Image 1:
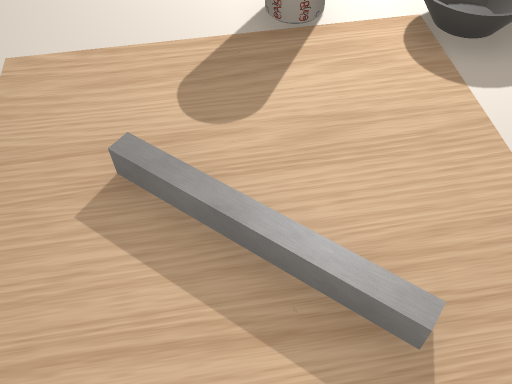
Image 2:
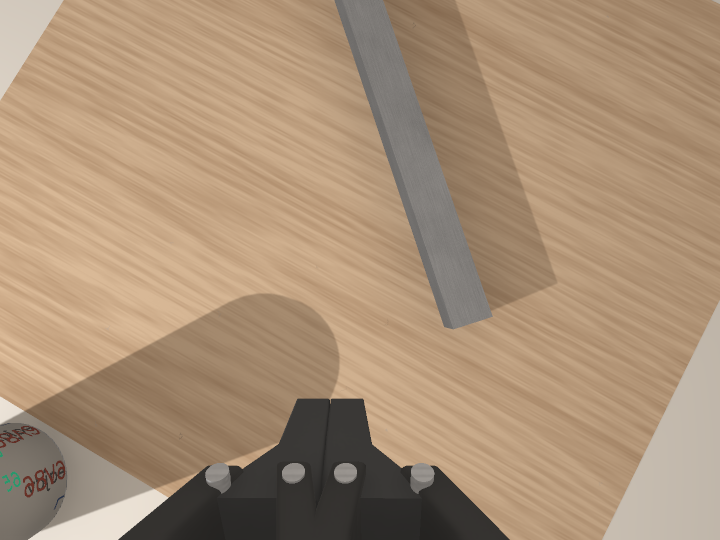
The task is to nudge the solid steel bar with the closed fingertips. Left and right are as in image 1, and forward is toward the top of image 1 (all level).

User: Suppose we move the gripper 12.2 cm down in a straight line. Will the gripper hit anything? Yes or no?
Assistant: No
